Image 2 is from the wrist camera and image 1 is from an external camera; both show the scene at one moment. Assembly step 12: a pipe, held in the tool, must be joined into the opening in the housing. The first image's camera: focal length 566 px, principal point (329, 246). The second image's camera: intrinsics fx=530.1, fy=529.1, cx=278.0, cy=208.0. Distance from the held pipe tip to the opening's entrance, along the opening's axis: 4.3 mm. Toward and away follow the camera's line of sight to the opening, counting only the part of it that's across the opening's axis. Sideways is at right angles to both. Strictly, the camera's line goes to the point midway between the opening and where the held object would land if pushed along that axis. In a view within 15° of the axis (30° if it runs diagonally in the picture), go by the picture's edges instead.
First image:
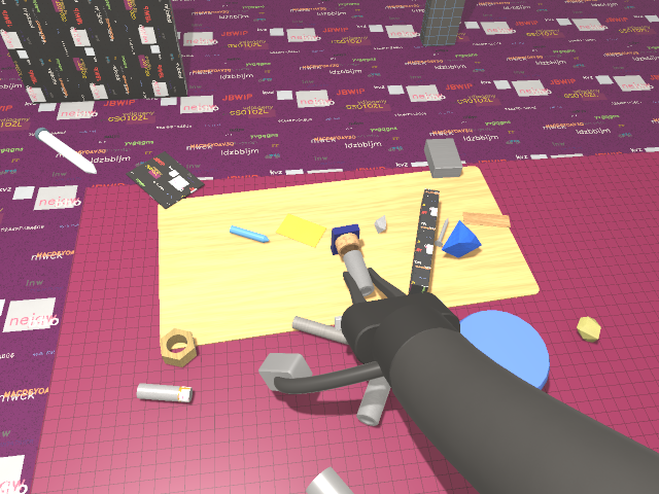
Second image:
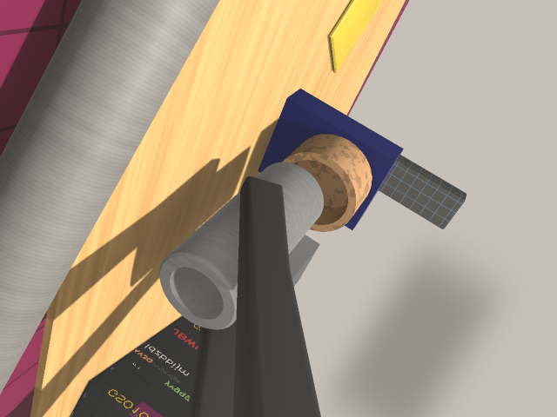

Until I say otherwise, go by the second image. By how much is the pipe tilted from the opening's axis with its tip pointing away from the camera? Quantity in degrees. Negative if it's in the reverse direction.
-1
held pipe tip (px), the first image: (352, 256)
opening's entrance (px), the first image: (349, 250)
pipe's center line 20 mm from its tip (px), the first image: (357, 270)
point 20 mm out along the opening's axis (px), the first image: (354, 264)
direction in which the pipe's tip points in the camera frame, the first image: [-0.26, -0.77, 0.58]
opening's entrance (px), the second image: (313, 193)
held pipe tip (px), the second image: (290, 195)
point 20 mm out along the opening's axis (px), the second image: (284, 226)
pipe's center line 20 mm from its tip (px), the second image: (257, 229)
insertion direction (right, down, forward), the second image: [0.45, -0.47, 0.76]
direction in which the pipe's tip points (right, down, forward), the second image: [0.45, -0.48, 0.75]
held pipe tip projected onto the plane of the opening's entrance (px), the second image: (296, 188)
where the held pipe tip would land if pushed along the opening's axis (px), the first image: (351, 253)
